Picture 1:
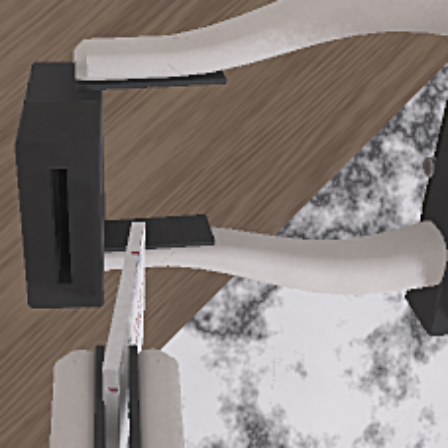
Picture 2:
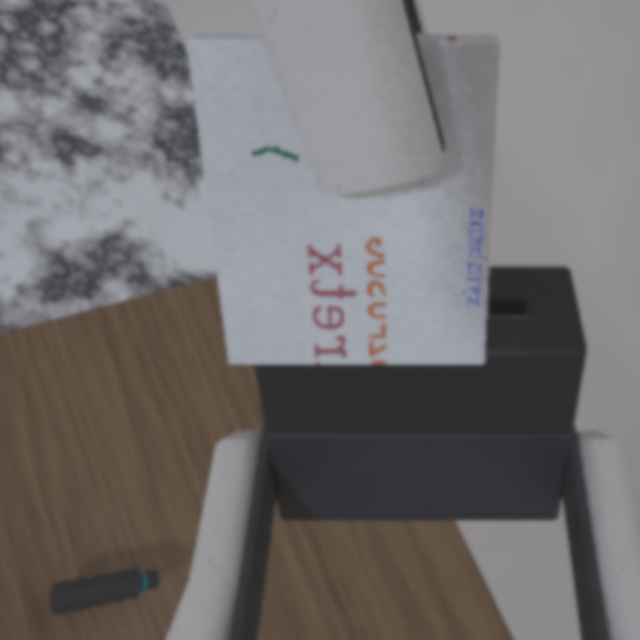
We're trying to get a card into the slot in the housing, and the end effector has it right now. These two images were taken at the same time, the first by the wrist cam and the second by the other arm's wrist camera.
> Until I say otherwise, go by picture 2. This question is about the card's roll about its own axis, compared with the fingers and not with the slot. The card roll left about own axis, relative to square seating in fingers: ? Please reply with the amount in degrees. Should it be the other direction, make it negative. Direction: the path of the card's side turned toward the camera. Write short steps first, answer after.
Across its leading end, its midline runs from (231, 357) to (482, 358)
Square in the fingers, that would run from (231, 357) to (482, 358)
So it's rolled about 0°
Final answer: 0
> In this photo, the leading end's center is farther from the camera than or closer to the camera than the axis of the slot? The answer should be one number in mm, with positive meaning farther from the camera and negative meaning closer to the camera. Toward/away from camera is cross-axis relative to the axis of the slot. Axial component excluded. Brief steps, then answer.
Picture 2: leading end at (357, 358), slot at (419, 305)
Picture 1: leading end at (138, 279), slot at (61, 230)
Let g be the gap along the axis, d the offset away from picture 2's camera, and s the offset to the right in picture 2
s ≈ -6.5 mm
In picture 2 it looks -5.0 mm out along the axis: 0.71 g + 0.71 d + 0.03 s = -5.0
In picture 1 it looks 13.6 mm across the axis (right is positive): -0.99 d - 0.16 s = 13.6
Solving: g = 5.9 mm, d = -12.7 mm
Final answer: -12.7
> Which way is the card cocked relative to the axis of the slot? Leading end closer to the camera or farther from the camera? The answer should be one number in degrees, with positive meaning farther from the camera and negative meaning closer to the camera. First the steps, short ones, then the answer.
If it were straight, the card would be seen about 42° from end-on
It's seen about 50° from end-on
Its rear end leans 50 - 42 = 8° farther from the camera, so its leading end points closer to the camera
Final answer: -8
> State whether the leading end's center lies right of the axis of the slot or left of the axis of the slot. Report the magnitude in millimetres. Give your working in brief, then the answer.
Leading end at (357, 358), slot at (419, 305)
Gap along the axis ≈ 6.0 mm
Pushed straight in, it lands at (359, 399)
Its miss has a component of 62.0 px left
Scale that way ≈ 9.47 px/mm
Offset = 62.0 / 9.47 = 6.5 mm
Final answer: 6.5 mm left
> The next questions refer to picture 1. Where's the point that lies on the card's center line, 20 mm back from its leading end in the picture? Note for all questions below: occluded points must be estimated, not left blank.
(123, 366)
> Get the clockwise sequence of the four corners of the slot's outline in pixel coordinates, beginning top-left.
(51, 170), (66, 170), (71, 285), (58, 285)
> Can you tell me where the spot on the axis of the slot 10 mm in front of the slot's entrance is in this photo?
(58, 267)
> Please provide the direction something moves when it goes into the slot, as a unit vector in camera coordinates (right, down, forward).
[-0.01, -0.50, 0.87]
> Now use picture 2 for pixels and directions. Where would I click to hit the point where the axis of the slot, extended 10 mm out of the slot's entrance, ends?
(419, 237)
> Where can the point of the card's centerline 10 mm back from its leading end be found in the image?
(353, 271)
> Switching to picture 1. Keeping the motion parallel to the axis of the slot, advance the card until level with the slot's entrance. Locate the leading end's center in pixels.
(137, 257)
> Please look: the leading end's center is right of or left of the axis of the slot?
Right
